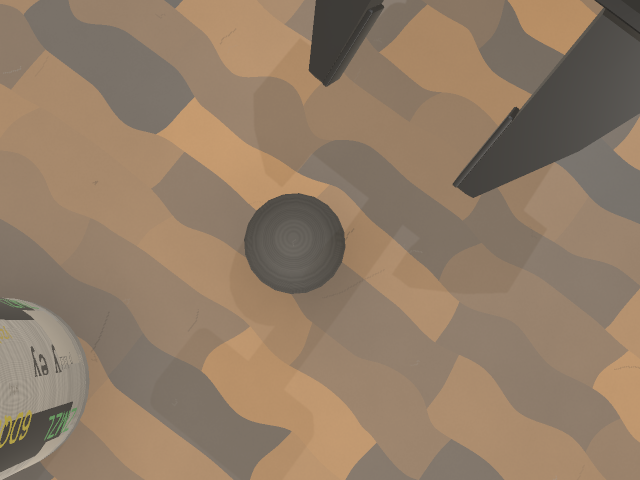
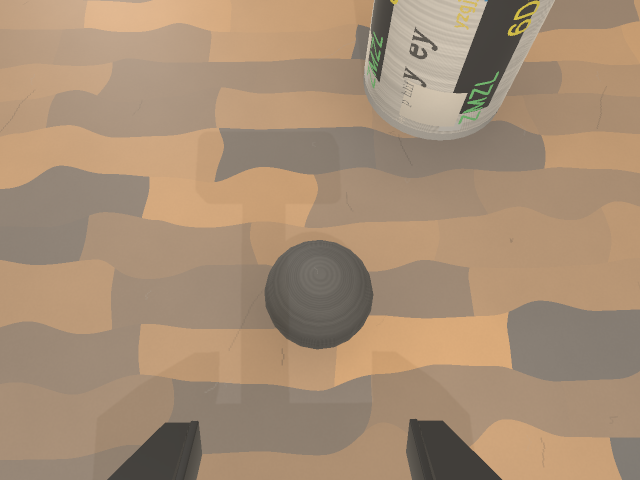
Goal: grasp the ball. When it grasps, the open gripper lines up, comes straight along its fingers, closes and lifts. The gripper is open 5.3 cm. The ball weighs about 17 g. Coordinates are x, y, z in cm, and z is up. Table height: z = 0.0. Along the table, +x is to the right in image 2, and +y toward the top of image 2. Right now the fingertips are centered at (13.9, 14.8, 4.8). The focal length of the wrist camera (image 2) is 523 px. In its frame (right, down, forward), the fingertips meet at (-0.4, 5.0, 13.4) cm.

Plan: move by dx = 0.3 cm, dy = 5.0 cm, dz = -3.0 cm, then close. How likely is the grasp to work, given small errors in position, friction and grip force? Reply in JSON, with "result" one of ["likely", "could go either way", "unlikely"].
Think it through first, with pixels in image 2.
Open fingertips: (239, 291) and (391, 291)
Their height above the table: 1.9 cm
Way in: clear.
The fingers overlap it by 1.9 cm from their tips.
Width at the pads: 3.7 cm
Once gripped, the pads press on it head-on.
Weight: about 17 g
Center of mass: (318, 293)
The pads can hold that.
Answer: {"result": "likely"}

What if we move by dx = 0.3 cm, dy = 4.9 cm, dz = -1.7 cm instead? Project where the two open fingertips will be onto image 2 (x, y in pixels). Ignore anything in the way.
(232, 281) and (395, 281)

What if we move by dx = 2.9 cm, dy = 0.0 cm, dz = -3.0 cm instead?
(313, 444) and (483, 442)
